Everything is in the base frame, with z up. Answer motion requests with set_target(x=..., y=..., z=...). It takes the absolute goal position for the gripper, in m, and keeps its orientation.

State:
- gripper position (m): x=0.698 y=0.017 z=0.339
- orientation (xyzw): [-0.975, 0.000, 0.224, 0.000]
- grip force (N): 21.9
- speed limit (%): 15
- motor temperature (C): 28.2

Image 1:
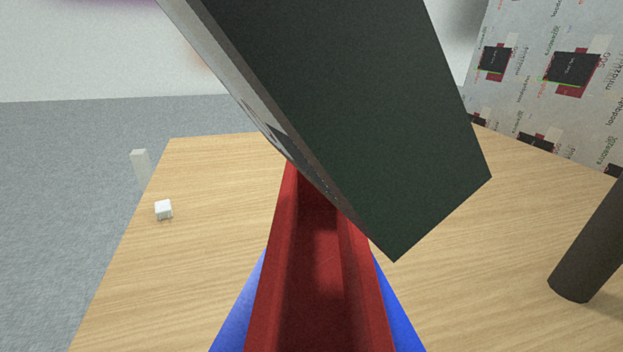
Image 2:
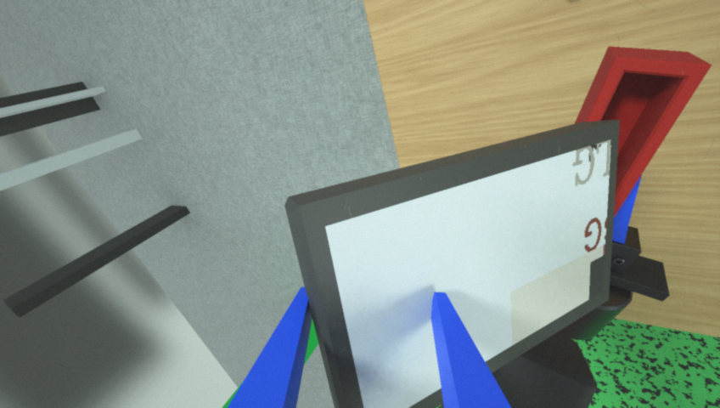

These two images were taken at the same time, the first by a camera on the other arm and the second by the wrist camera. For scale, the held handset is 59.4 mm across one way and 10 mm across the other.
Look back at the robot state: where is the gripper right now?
x=0.698 y=0.017 z=0.339
